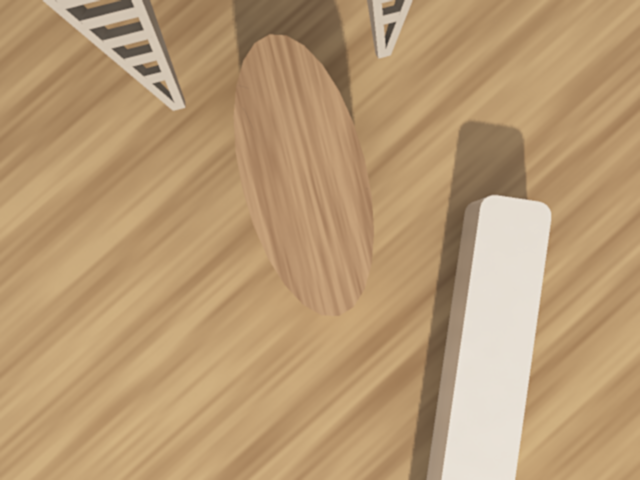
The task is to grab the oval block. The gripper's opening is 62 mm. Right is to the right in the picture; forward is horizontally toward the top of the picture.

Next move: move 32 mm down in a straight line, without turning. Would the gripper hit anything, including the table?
No
